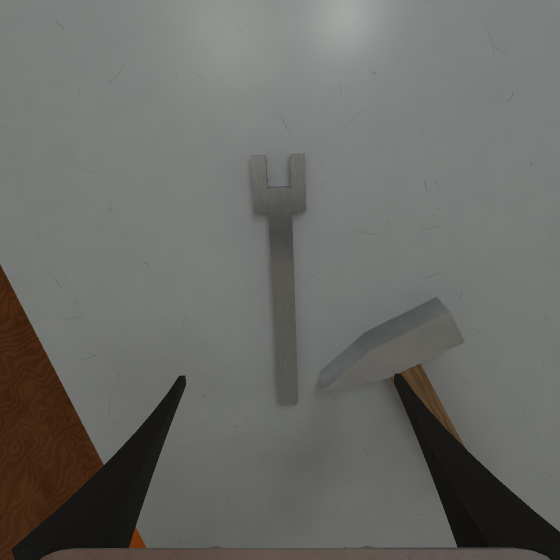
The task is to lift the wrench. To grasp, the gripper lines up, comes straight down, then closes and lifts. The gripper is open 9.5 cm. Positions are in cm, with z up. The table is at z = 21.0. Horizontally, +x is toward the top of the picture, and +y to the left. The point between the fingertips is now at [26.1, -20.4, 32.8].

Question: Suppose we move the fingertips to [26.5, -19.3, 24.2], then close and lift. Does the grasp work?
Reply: No.
